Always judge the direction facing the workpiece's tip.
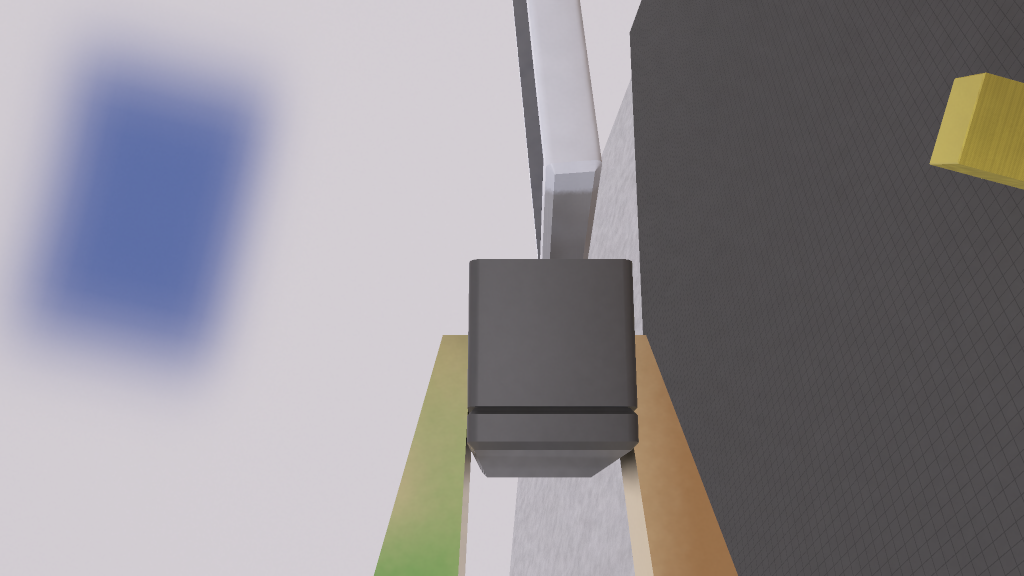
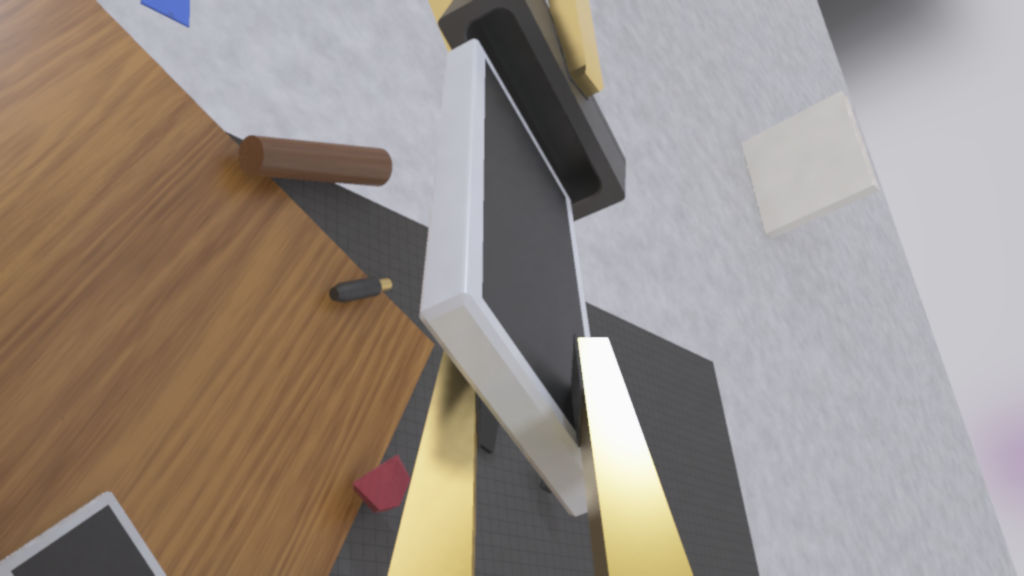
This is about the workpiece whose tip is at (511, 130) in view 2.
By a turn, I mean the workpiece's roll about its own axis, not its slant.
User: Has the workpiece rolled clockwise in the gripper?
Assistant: Yes

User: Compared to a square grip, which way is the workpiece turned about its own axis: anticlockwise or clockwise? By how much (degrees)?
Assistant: Clockwise, 29°
